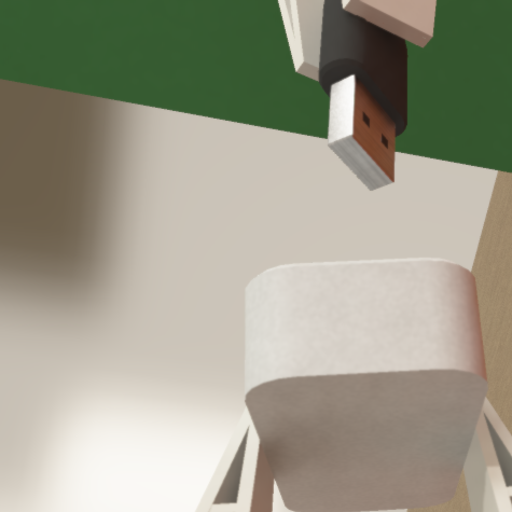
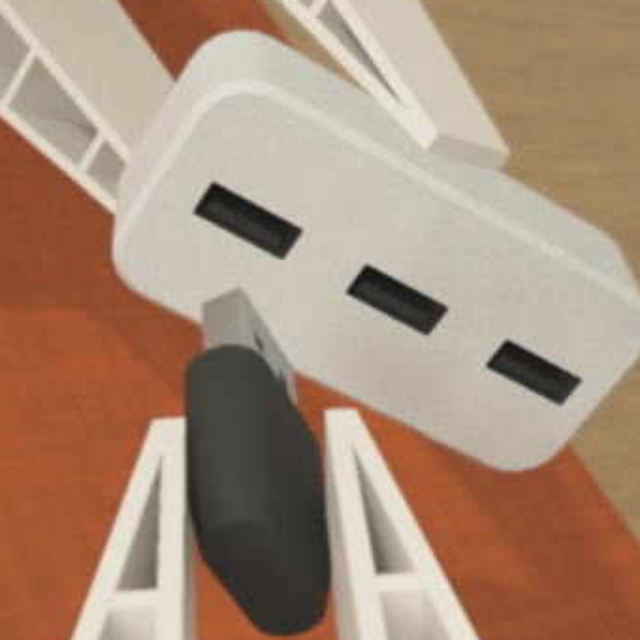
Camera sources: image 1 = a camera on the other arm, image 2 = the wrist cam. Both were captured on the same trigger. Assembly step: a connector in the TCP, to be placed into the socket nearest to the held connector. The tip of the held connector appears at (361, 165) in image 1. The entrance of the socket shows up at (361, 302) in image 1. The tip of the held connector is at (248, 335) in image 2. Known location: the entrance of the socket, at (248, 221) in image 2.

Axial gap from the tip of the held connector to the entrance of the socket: 23 mm

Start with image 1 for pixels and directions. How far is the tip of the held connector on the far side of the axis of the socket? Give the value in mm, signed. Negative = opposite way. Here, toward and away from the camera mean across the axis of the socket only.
0

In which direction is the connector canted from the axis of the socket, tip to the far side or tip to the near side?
Near side

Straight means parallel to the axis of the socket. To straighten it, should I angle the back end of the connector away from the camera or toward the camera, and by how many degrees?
Toward the camera, 3 degrees

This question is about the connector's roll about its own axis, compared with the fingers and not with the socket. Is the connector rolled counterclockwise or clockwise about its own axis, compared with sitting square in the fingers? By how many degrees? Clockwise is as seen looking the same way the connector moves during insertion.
Counterclockwise, 25°
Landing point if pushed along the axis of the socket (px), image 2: (242, 229)

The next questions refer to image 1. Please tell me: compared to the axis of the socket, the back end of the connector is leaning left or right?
Right

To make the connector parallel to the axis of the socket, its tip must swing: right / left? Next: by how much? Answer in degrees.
Right, 5°

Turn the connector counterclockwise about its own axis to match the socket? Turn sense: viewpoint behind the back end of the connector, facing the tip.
Yes

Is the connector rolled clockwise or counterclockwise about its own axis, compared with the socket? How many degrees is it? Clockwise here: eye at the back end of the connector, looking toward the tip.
Clockwise, 32°
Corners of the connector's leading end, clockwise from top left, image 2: (200, 302), (241, 284), (294, 368), (255, 384)
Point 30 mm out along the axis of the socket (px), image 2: (258, 363)
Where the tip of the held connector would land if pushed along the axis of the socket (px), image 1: (370, 301)
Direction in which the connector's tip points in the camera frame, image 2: [-0.10, -0.64, 0.77]
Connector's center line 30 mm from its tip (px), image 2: (262, 546)
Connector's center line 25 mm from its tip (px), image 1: (366, 44)
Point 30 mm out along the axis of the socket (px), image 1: (351, 129)

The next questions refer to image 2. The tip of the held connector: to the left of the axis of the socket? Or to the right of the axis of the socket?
Left

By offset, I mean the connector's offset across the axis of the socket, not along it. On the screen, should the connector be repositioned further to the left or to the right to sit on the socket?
It should be repositioned further to the right.

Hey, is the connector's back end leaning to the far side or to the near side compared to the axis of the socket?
Far side

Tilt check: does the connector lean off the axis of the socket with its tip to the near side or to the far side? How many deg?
Near side, 6°
